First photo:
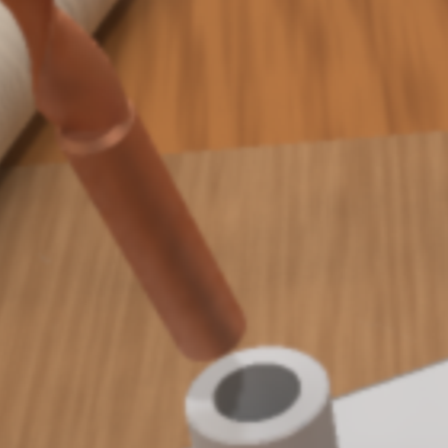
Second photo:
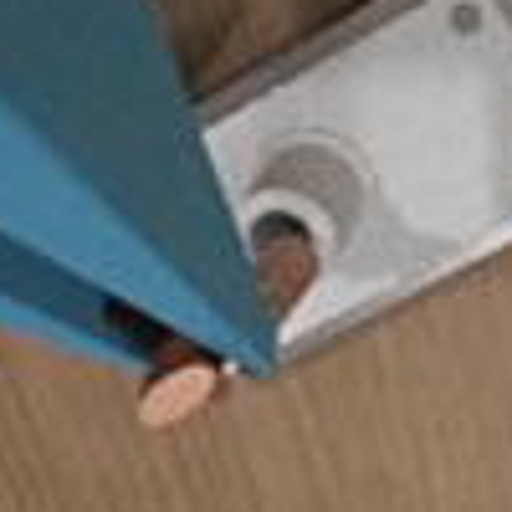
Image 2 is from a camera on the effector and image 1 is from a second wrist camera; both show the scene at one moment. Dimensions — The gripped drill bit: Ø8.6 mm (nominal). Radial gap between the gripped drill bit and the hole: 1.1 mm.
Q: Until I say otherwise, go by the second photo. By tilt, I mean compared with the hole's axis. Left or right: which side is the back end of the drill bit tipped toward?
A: Right
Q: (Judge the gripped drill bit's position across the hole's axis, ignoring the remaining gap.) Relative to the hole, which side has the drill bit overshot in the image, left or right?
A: Right
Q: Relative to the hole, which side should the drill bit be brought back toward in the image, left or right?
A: Left
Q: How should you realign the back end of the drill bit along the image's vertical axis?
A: Tilt it down
